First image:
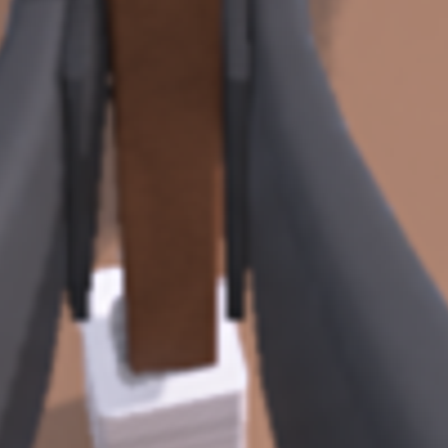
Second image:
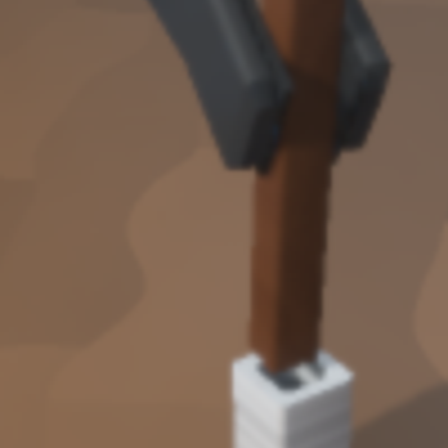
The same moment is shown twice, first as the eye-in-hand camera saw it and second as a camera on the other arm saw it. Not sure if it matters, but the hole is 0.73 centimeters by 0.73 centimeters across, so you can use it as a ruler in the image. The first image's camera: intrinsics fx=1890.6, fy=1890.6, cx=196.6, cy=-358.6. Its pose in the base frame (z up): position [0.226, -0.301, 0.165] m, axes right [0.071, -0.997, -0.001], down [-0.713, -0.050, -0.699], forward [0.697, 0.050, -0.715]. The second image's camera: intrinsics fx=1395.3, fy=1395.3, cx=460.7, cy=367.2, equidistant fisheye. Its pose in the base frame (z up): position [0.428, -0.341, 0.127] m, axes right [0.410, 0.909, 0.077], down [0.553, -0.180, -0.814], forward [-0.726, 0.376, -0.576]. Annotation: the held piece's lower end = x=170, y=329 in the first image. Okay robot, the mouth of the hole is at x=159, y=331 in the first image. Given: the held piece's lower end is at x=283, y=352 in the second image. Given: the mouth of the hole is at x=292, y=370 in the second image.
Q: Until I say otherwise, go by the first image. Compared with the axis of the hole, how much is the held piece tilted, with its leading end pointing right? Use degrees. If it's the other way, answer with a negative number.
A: 0
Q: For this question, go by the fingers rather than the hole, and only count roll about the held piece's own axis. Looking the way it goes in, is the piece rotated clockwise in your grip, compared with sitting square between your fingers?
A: No
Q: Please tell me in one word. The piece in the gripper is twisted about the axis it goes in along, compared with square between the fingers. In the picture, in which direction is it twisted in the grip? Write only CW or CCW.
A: CCW
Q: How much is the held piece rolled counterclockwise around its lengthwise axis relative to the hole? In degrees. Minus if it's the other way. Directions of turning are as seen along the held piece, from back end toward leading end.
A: -7
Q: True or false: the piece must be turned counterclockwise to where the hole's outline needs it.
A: True
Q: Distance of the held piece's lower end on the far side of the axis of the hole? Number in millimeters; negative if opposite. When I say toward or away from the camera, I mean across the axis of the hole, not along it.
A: -1
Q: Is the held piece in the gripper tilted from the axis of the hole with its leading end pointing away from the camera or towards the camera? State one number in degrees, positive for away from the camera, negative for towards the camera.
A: -4
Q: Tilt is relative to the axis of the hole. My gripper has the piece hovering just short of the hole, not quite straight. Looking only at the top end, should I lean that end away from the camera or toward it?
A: Toward the camera.
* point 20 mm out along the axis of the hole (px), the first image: x=155, y=206
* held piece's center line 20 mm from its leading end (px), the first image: x=166, y=183
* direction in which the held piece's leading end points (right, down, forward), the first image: [0.00, 0.75, 0.66]
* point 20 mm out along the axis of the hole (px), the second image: x=294, y=235
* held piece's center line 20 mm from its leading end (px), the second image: x=290, y=221
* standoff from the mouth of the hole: 2 mm
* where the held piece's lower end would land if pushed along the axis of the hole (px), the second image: x=283, y=367
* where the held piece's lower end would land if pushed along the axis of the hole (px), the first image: x=170, y=343
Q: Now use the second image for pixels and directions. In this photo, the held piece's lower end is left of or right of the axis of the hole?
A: left
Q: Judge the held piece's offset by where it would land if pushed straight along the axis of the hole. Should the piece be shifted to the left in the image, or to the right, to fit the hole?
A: It should be shifted to the right.
